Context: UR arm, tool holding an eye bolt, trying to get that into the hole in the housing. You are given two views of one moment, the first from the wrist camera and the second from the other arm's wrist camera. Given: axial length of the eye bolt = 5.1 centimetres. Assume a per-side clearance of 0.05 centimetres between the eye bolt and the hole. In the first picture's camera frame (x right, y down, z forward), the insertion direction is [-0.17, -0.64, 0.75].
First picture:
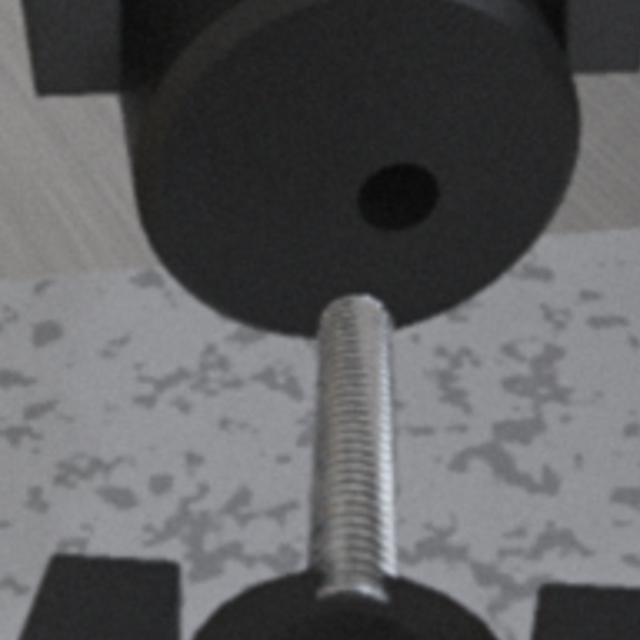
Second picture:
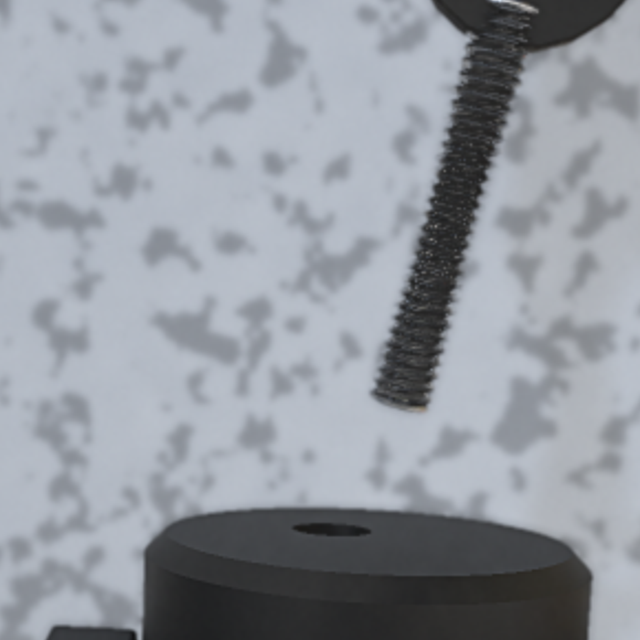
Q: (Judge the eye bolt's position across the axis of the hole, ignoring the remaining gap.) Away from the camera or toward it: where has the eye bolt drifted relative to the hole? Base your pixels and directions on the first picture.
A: Away from it

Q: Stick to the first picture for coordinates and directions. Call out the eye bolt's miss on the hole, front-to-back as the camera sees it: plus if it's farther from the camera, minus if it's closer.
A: +2.2 mm

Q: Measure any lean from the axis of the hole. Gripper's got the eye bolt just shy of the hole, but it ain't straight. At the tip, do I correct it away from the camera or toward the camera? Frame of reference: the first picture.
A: Toward

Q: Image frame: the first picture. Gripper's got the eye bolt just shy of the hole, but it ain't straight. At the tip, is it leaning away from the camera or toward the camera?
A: Away

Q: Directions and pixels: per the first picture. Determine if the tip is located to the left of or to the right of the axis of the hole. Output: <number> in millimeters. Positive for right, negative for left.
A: -6.5

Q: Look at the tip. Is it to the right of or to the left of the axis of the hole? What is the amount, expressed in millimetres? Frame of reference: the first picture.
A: 6.5 mm left

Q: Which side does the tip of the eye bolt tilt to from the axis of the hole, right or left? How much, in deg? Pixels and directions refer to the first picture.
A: 9° right

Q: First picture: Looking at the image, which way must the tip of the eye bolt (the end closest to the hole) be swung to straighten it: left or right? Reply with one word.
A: left
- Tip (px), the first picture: (356, 325)
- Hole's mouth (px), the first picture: (398, 198)
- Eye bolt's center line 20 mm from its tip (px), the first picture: (353, 478)
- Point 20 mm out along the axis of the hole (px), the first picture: (454, 355)
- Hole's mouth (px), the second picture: (332, 529)
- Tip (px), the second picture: (398, 404)
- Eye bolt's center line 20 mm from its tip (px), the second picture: (460, 182)
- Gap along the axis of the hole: 11.0 mm
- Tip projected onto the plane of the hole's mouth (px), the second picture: (391, 525)
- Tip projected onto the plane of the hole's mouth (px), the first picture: (331, 241)

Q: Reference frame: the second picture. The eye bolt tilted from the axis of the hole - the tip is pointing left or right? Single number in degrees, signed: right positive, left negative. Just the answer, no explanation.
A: -12
